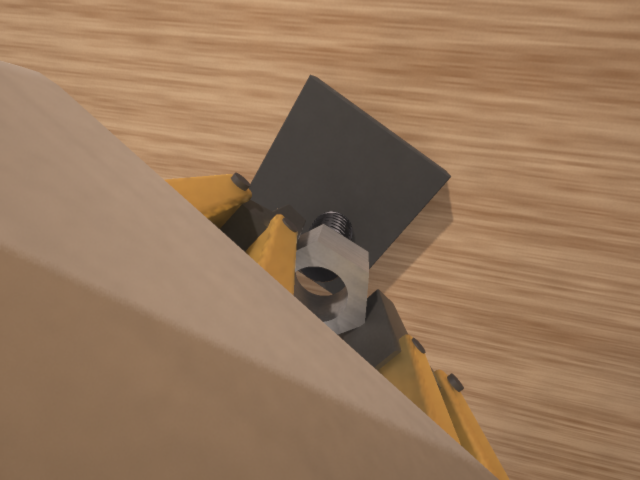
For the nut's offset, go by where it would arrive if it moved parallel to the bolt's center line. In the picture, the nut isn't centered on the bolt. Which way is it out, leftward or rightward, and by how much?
Rightward, 2 mm
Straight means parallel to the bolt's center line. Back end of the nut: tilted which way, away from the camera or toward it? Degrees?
Toward the camera, 4°
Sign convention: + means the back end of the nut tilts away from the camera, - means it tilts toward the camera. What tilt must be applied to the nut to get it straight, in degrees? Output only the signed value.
+4
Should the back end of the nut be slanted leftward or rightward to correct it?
It should be slanted leftward.
